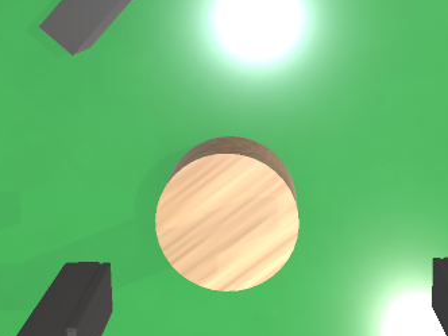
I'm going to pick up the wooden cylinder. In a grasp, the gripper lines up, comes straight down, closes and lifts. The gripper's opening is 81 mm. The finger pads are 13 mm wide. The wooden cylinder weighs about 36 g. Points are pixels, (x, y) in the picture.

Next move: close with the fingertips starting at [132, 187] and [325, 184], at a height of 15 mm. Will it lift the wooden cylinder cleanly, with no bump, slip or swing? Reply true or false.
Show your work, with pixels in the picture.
Way in: clear.
The fingers overlap it by 8 mm from their tips.
Width at the pads: 56 mm
Once gripped, the pads press on it about 10° from head-on.
Weight: about 36 g
Center of mass: [228, 211], 12 mm horizontally from the middle of where it's gripped
The pads can hold that.
Answer: true
